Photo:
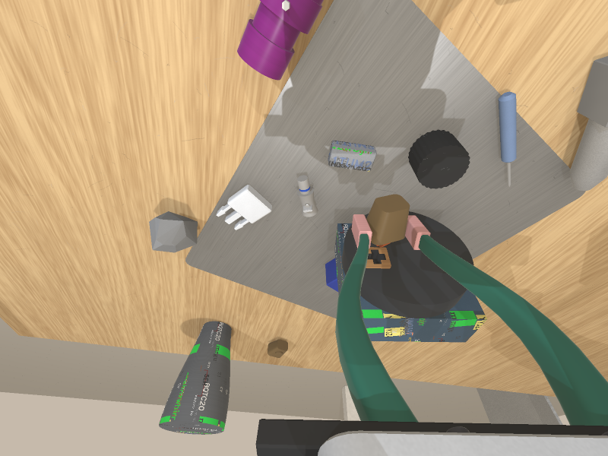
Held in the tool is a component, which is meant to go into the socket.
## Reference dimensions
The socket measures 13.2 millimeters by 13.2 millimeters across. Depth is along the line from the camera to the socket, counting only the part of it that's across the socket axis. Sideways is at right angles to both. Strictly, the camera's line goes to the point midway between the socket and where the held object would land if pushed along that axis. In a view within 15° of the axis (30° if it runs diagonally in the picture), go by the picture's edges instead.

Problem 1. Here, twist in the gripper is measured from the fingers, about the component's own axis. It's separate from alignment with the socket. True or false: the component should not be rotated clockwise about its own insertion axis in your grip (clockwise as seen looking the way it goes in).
False
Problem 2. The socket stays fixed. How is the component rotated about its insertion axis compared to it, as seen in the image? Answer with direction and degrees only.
counterclockwise 20 degrees
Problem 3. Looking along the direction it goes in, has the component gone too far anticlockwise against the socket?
Yes
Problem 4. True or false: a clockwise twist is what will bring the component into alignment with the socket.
True
